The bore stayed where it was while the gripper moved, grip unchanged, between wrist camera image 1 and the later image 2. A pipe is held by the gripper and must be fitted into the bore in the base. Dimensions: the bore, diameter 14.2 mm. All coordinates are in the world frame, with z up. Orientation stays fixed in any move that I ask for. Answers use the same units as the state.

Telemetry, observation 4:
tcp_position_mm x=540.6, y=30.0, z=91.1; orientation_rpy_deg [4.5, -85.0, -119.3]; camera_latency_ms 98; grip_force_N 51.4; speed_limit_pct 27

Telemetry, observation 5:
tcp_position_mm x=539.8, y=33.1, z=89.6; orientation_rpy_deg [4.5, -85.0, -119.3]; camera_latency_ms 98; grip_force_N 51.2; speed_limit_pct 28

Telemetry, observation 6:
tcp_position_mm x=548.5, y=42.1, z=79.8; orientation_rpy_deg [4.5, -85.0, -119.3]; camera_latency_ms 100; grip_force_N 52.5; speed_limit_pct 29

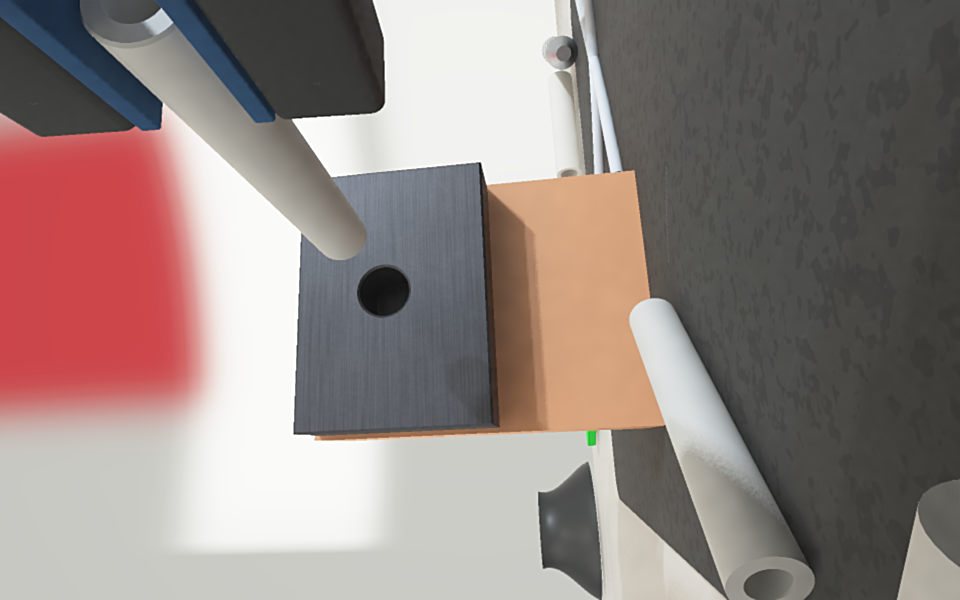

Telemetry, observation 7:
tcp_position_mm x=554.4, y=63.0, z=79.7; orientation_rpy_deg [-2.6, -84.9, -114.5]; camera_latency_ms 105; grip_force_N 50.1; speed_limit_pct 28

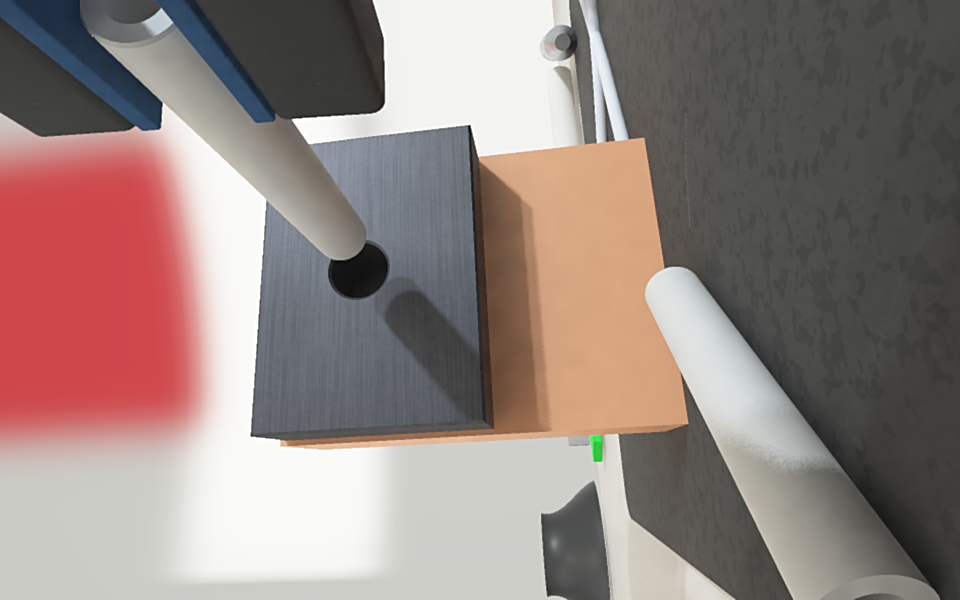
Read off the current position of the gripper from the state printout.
x=554.4, y=63.0, z=79.7
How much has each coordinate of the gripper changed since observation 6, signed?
x=5.9, y=20.9, z=-0.1
